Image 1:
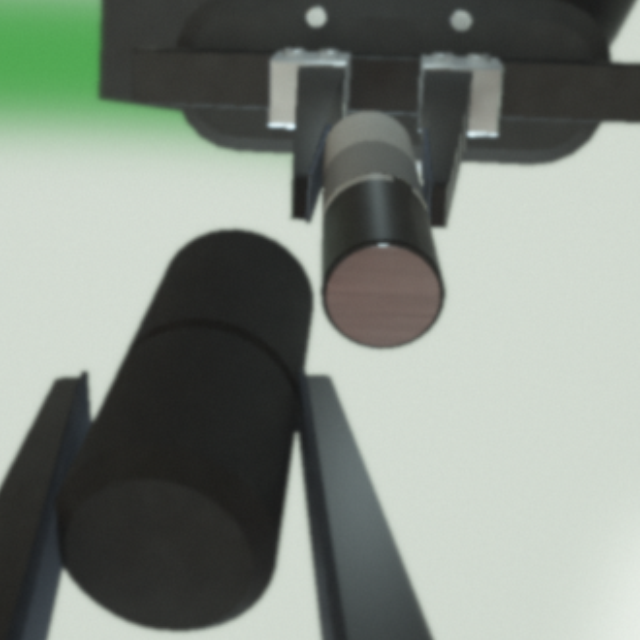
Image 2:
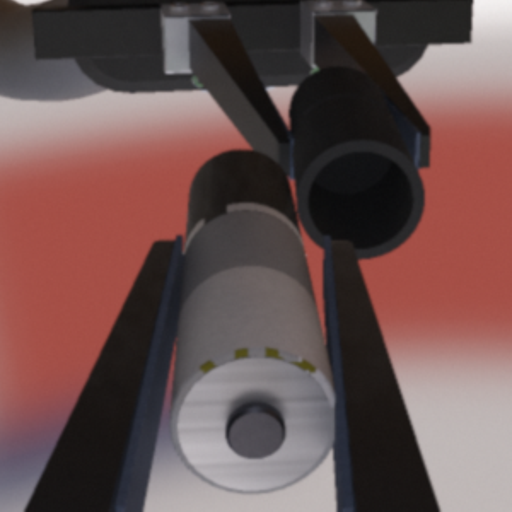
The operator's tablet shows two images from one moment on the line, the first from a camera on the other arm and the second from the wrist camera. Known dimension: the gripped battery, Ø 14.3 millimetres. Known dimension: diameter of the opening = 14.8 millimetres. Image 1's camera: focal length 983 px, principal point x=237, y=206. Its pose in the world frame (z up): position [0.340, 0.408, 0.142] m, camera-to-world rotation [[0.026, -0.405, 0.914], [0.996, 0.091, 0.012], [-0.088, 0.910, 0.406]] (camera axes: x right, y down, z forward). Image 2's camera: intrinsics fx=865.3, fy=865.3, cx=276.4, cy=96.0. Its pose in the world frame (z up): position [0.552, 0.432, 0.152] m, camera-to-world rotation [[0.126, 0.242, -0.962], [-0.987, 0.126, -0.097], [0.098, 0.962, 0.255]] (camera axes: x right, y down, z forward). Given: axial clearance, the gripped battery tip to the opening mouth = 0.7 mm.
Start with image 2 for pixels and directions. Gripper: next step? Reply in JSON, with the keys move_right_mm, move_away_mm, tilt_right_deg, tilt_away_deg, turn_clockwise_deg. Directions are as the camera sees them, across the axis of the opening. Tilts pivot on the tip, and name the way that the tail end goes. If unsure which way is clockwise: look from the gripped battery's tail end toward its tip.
{"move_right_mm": 16.6, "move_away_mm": 2.8, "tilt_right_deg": -3, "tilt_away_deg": 0, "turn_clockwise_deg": 0}
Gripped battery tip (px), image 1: x=382, y=297
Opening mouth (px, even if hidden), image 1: x=236, y=299
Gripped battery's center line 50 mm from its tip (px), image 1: x=367, y=153
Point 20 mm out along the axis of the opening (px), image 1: x=257, y=232
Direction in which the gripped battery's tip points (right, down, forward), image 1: [-0.09, 0.38, -0.92]
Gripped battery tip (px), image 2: x=240, y=196
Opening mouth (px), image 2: x=360, y=201
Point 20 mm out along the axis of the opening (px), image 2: x=378, y=268
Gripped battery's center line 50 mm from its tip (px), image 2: x=255, y=425
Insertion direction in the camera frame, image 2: [-0.01, -0.28, 0.96]
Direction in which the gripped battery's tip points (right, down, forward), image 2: [-0.06, -0.27, 0.96]
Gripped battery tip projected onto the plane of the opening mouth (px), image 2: x=240, y=194
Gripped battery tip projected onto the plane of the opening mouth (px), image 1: x=382, y=299
